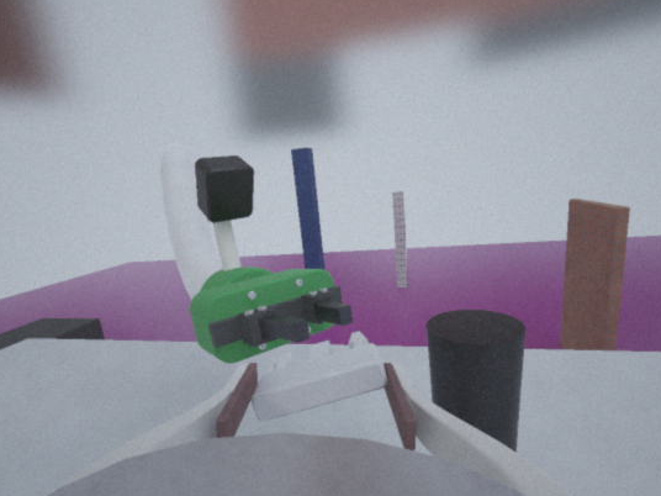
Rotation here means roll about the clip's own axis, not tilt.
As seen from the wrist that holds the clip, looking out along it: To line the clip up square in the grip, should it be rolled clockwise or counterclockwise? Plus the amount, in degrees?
16° clockwise

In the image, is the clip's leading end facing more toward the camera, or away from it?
away

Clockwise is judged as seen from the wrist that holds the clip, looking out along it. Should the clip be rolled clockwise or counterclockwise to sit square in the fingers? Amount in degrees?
16° clockwise
